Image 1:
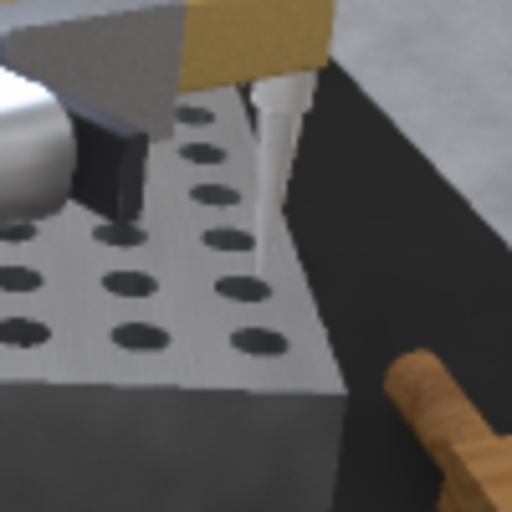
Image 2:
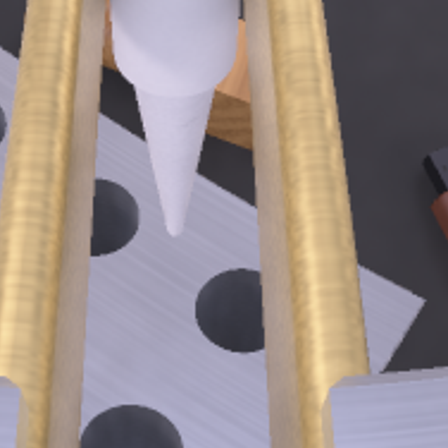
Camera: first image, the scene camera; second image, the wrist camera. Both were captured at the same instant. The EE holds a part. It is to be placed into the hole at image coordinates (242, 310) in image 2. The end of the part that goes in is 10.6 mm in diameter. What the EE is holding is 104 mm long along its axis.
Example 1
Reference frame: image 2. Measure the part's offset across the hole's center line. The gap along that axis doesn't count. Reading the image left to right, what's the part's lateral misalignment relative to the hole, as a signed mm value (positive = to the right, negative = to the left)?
-12 mm
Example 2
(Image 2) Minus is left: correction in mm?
12 mm
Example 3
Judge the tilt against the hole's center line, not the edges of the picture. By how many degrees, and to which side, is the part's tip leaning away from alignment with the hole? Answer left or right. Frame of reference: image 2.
2 degrees, right
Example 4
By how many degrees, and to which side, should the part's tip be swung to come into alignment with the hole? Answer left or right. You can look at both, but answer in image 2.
2 degrees, left
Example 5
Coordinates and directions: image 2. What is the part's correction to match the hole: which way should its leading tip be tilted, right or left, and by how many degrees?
Left, 2 degrees
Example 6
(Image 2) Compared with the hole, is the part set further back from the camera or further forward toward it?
Further back
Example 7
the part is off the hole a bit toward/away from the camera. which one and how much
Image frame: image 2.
away, 7 mm
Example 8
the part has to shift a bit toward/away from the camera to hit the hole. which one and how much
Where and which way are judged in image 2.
toward, 7 mm
